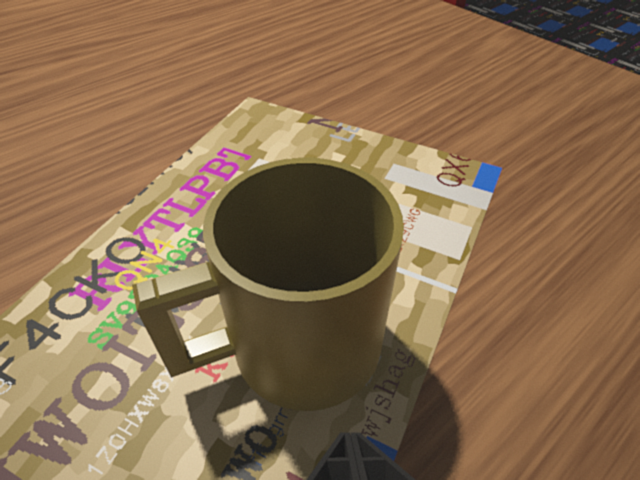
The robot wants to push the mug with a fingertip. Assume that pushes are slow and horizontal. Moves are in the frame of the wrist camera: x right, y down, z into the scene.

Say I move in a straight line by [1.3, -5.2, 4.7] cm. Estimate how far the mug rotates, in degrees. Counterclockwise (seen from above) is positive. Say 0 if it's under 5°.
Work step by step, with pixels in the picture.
The push goes from [350, 445] to [374, 265].
In the picture, it goes mostly up.
The center of mass is at [292, 301]. Projected to the push's height, it's at [290, 272].
The push's line passes right of the center of mass.
Pushing up, right of the center of mass, turns it counterclockwise.
Answer: 33

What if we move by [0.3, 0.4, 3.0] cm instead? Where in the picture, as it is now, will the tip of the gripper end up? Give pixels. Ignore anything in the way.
[354, 419]

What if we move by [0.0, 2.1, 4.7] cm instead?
[342, 445]
